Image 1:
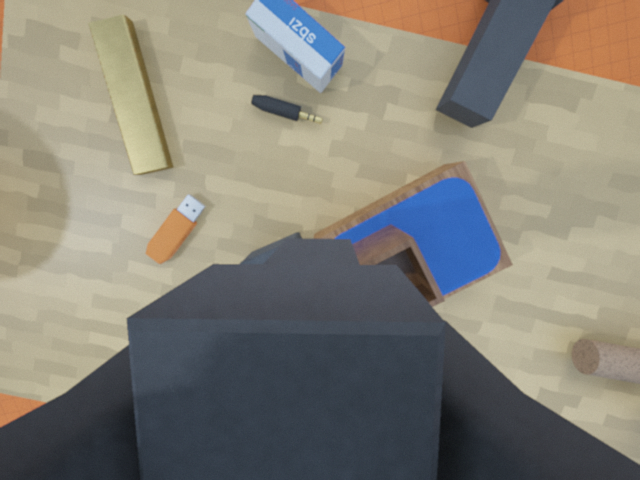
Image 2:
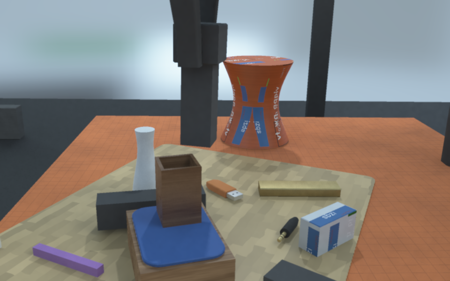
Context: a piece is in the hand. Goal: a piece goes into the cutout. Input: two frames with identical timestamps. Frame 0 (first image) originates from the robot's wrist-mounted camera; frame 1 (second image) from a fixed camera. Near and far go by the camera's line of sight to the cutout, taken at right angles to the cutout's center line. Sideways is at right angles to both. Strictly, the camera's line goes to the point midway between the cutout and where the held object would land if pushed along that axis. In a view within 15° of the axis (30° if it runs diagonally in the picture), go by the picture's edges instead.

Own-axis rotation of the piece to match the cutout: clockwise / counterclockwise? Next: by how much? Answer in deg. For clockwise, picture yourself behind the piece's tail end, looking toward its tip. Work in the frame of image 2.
28° counterclockwise
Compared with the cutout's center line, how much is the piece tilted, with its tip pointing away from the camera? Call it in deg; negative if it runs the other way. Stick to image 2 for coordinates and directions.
-1
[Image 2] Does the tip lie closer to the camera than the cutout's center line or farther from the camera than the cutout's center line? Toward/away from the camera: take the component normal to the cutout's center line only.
farther
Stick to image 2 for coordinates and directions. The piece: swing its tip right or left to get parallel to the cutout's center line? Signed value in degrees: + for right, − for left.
1
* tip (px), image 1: (318, 269)
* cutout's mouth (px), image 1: (396, 286)
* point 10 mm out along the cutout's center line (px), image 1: (402, 294)
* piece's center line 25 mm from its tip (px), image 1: (315, 289)
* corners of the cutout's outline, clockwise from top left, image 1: (355, 274), (410, 246), (437, 298), (383, 325)
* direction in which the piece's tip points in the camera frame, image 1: [0.03, -0.15, 0.99]
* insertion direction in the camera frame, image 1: [0.01, -0.16, 0.99]
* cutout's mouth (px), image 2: (177, 161)
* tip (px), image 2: (198, 142)
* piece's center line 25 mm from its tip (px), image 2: (199, 111)
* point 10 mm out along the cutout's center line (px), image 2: (177, 148)
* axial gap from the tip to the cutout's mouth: 6 mm
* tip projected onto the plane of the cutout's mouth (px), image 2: (198, 149)
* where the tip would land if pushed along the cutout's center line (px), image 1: (318, 266)
